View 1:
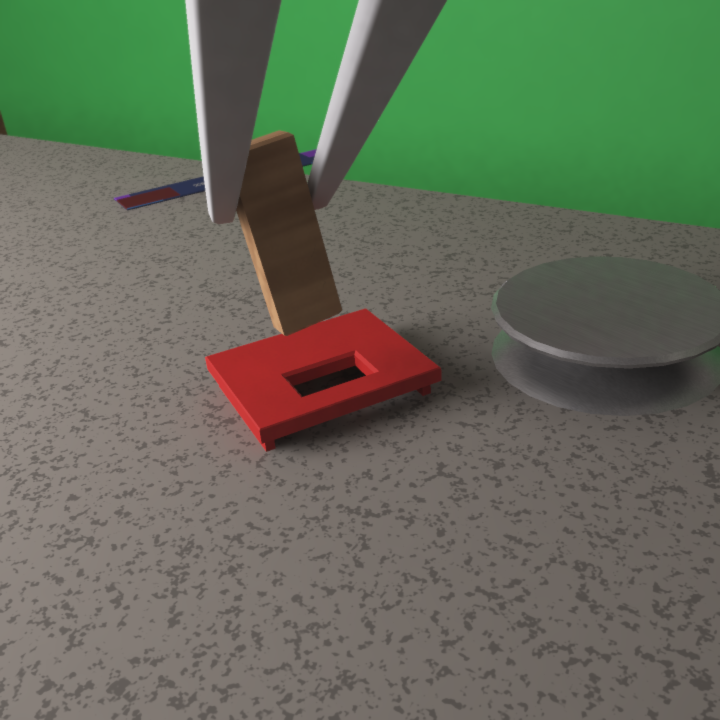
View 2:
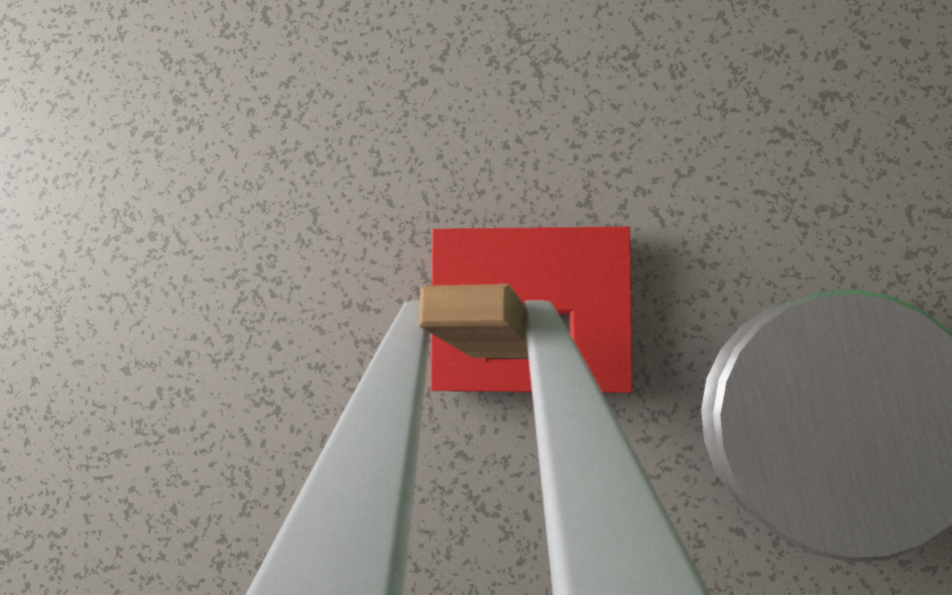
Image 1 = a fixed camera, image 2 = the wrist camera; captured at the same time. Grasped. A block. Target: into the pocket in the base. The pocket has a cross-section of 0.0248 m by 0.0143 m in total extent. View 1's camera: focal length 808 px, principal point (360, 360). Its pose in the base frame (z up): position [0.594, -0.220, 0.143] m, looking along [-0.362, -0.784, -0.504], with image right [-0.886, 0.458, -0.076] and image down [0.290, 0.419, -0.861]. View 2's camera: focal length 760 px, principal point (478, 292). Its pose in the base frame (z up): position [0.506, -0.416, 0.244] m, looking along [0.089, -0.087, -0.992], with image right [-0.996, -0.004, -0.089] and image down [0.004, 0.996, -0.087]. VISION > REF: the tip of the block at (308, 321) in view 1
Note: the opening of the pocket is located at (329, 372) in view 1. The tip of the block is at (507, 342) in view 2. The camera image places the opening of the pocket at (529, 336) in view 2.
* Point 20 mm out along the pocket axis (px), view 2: (528, 334)
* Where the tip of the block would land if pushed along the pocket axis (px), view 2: (510, 344)
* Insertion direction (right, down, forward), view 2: [0.09, 0.09, 0.99]
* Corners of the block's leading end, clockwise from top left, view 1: (278, 329), (329, 307), (339, 313), (287, 336)
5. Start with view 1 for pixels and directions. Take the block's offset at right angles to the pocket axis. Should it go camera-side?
No.
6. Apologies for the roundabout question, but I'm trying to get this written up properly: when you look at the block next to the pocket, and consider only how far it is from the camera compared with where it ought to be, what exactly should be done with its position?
Move it farther from the camera
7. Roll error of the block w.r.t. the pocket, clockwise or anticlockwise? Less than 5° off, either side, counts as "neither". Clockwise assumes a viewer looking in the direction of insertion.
neither
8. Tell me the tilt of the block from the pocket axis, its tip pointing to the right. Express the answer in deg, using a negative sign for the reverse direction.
9
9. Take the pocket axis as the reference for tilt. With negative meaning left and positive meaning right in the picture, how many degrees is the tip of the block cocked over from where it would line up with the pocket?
9°
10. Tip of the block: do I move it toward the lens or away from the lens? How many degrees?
Away from the lens, 4°
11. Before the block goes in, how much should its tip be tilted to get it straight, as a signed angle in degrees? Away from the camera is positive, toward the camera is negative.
+4°
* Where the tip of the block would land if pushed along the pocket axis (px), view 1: (316, 381)
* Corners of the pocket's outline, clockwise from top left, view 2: (489, 312), (570, 312), (570, 359), (489, 359)
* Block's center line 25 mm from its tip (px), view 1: (285, 243)
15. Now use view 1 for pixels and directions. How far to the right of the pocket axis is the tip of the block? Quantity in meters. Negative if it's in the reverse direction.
-0.0045
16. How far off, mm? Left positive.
4.5 mm
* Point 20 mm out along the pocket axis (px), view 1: (323, 316)
